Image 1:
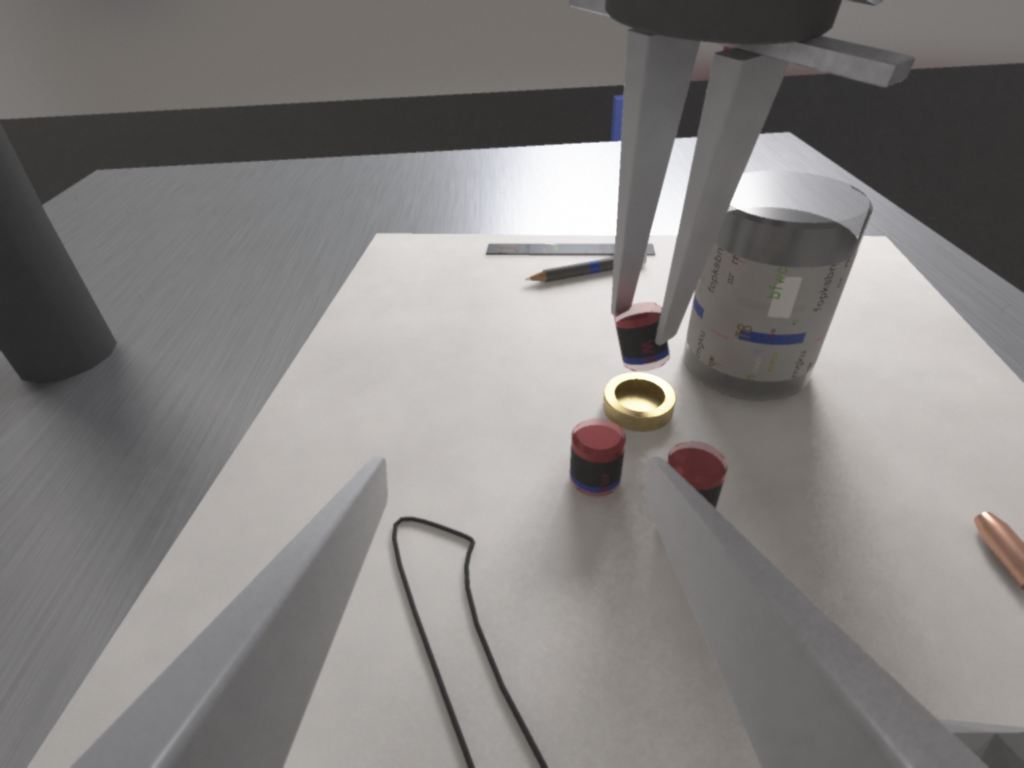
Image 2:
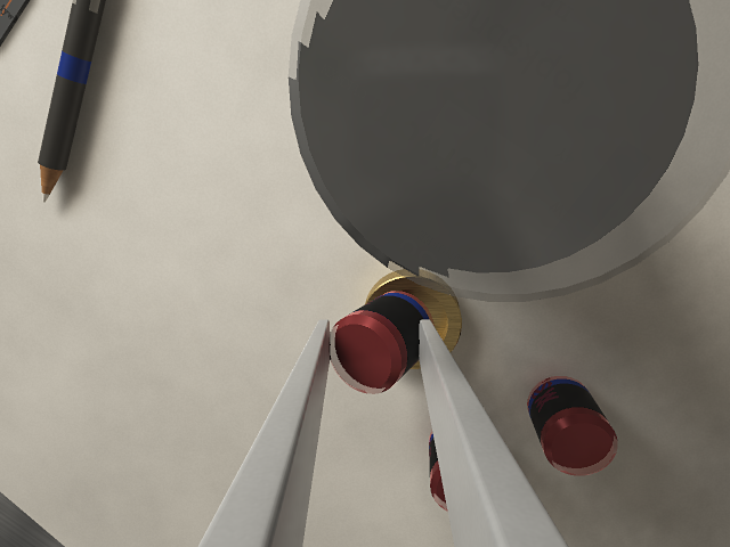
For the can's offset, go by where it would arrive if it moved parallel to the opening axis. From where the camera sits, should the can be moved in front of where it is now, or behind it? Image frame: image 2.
behind

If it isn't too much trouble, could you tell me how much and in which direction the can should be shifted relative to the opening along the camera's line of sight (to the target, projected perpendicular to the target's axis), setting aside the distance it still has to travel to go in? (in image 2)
5.7 mm away from the camera

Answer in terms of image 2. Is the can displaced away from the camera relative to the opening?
No

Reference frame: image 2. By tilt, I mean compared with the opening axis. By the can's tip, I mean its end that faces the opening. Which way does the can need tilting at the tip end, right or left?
Left

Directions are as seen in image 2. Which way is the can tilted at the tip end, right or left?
Right

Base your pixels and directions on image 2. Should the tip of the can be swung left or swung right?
It should be swung left.

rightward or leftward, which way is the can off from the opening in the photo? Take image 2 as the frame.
leftward

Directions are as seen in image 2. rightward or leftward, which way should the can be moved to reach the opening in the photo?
rightward

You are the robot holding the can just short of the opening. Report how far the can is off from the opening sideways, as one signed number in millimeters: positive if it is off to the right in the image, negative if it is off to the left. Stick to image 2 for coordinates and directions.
-2.6 mm
